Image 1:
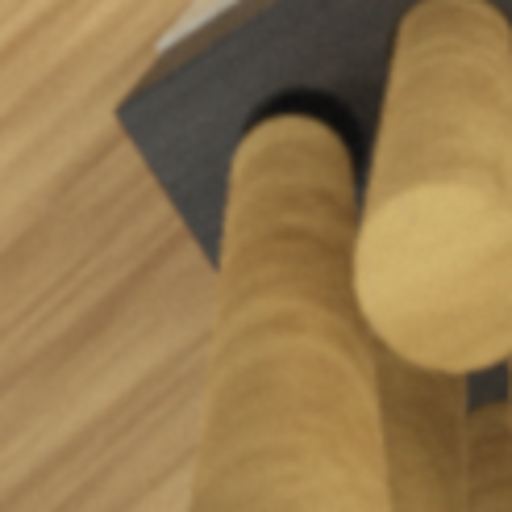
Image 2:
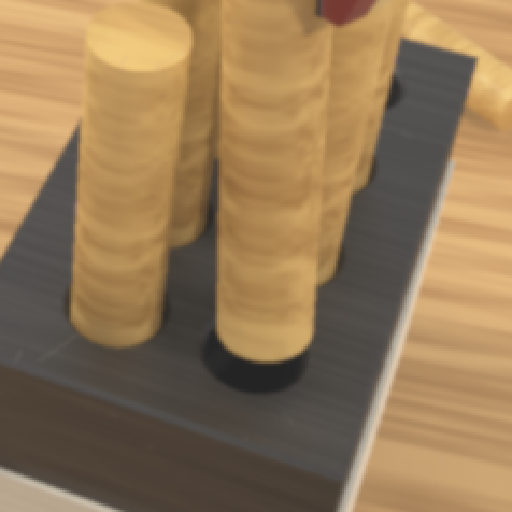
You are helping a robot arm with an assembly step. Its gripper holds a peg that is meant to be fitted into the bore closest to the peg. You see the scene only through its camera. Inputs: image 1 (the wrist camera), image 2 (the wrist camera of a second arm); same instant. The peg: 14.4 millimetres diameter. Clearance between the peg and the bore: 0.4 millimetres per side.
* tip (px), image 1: [291, 177]
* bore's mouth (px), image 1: [305, 153]
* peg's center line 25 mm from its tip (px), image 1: [291, 278]
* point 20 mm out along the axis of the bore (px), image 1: [281, 222]
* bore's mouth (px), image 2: [253, 350]
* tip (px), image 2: [264, 327]
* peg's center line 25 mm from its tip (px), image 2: [269, 200]
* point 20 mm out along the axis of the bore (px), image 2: [268, 264]
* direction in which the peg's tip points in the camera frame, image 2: [0.06, 0.80, 0.59]
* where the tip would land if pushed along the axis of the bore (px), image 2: [260, 352]
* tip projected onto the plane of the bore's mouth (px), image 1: [298, 157]
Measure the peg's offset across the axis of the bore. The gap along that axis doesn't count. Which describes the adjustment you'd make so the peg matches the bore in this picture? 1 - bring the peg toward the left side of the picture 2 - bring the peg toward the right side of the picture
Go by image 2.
1
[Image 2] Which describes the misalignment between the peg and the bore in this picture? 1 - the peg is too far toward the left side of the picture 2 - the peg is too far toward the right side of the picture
2
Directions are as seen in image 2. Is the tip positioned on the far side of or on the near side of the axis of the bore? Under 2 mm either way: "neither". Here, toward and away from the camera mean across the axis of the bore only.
neither
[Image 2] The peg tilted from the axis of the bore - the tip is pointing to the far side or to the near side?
near side
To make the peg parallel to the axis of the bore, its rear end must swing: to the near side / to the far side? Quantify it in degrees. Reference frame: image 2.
6° to the near side
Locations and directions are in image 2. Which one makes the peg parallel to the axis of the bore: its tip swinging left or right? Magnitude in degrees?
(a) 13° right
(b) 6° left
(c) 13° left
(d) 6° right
b
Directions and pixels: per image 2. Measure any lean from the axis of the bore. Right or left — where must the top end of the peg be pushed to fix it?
It must be pushed to the right.
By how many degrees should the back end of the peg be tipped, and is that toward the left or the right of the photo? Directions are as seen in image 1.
8°, toward the left.
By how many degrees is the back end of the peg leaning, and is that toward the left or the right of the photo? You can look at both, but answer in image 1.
8°, toward the right.
